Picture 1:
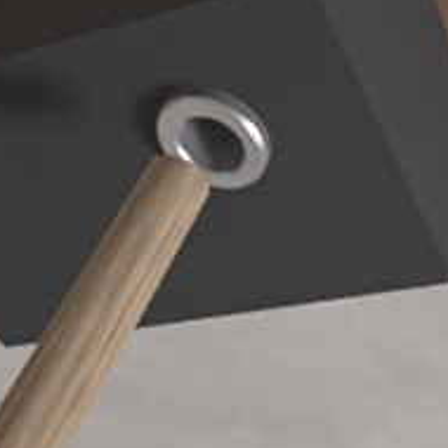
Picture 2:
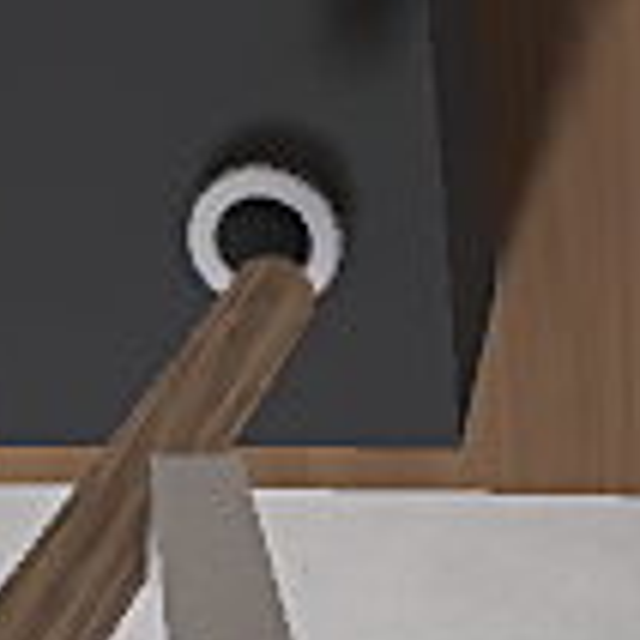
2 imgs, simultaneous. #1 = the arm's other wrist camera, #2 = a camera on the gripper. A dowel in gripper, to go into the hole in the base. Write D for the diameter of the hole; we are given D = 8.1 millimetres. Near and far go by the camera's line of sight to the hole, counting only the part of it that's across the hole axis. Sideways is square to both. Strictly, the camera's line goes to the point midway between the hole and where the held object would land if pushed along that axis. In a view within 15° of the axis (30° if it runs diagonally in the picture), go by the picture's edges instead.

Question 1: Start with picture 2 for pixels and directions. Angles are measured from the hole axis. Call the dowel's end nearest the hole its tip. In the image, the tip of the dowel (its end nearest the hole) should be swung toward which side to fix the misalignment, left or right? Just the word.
left
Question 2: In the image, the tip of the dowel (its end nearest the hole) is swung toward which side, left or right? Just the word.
right
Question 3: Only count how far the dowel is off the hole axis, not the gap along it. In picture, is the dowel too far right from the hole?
Yes
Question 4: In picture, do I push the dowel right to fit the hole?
No
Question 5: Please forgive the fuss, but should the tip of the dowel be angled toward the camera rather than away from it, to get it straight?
Yes
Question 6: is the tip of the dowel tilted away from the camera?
yes
